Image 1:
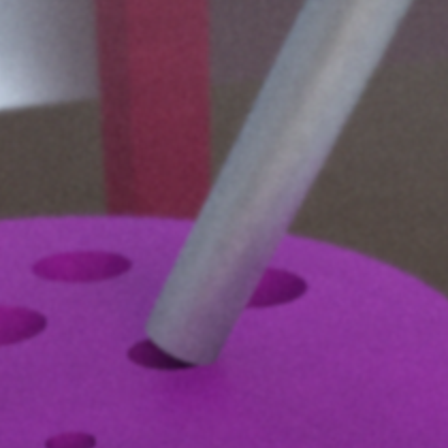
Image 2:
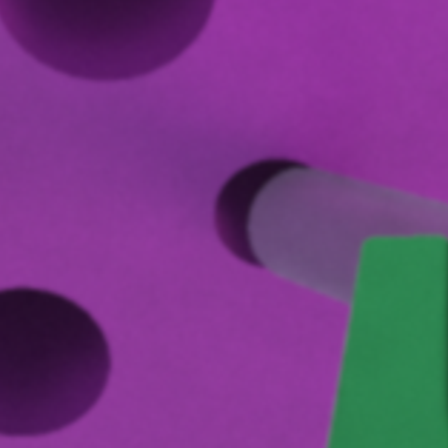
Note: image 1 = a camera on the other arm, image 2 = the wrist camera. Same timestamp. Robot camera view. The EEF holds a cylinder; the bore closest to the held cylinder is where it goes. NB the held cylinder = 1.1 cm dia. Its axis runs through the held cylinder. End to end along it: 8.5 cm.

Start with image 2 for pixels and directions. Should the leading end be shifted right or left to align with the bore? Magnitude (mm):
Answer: Left, 2.5 mm
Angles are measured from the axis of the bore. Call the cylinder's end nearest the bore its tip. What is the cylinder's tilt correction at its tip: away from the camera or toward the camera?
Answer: The tip needs 19° toward the camera.
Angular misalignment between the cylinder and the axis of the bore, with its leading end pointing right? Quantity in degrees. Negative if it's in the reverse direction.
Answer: -20
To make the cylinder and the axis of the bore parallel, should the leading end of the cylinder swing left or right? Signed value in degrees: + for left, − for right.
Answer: -20
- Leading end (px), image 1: (181, 340)
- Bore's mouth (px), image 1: (170, 352)
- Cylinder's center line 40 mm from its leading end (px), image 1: (321, 72)
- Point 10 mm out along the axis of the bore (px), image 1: (168, 284)
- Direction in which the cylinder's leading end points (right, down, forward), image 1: [-0.44, 0.75, 0.50]
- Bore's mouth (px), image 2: (276, 214)
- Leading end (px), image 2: (302, 223)
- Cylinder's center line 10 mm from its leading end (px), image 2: (340, 236)
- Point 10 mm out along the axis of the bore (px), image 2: (277, 262)
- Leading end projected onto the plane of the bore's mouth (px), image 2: (301, 211)
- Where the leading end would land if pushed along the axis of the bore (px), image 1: (181, 357)
